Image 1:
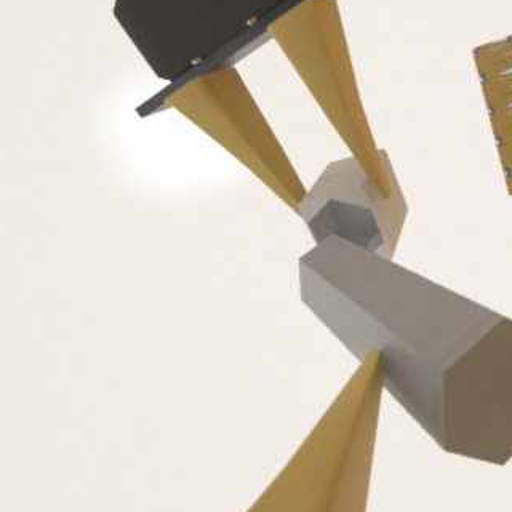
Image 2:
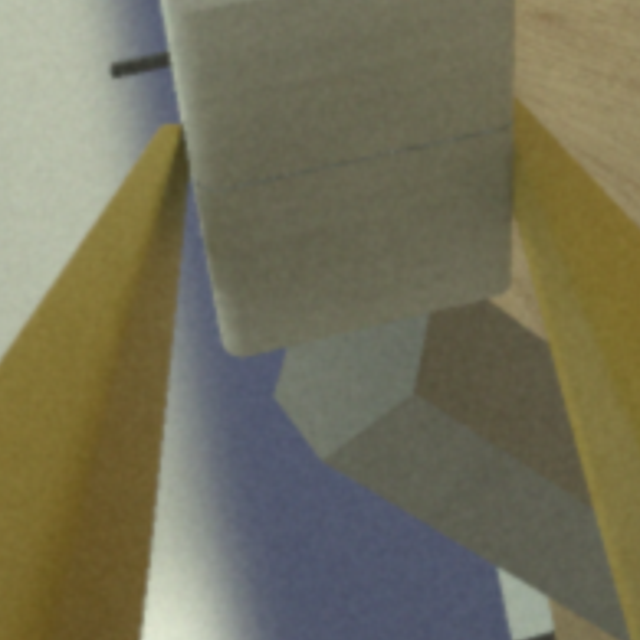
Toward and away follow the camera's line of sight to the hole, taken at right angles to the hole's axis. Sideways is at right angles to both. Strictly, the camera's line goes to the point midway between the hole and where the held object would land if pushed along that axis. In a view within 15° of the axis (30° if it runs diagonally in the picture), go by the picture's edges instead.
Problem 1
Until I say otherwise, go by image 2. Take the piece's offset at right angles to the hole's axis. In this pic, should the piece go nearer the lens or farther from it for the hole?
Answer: Nearer
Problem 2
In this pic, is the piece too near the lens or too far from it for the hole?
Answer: Too far
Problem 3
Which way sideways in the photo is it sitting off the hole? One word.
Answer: right
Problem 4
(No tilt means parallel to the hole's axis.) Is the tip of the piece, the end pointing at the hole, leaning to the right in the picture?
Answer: No
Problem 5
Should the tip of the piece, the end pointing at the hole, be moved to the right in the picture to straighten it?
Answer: Yes
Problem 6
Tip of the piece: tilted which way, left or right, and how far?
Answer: 42° to the left
